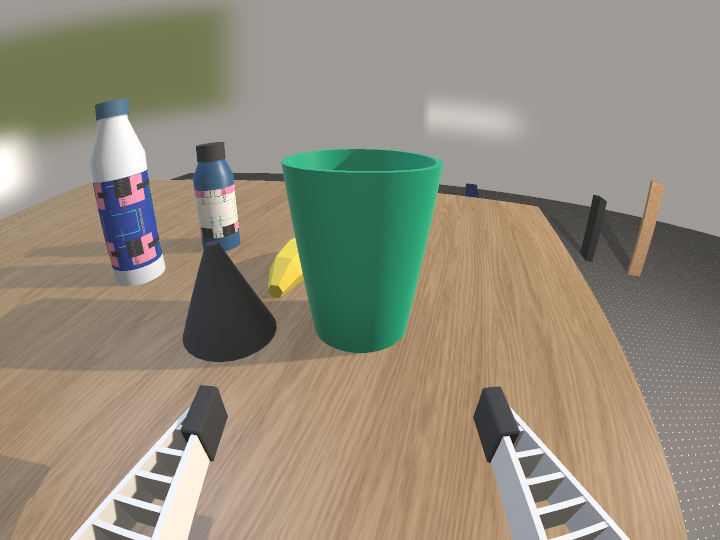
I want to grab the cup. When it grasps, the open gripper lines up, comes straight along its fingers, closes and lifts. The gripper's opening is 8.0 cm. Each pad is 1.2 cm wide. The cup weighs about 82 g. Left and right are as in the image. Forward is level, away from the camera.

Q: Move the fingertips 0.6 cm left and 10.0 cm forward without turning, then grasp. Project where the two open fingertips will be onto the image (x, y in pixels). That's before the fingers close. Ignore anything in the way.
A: (270, 264) and (415, 264)

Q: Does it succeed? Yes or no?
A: No

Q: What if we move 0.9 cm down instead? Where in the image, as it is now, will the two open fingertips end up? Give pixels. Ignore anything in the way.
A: (230, 420) and (471, 421)

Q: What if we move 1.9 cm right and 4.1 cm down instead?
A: (296, 473) and (497, 464)

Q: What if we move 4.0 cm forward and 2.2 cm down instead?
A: (261, 370) and (443, 370)

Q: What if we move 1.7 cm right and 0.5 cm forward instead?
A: (276, 394) and (518, 387)

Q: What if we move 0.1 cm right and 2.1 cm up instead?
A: (210, 350) and (496, 351)

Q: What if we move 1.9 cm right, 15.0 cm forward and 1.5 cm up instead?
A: (323, 211) and (443, 212)

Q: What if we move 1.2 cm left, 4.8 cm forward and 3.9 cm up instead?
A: (216, 230) and (429, 230)
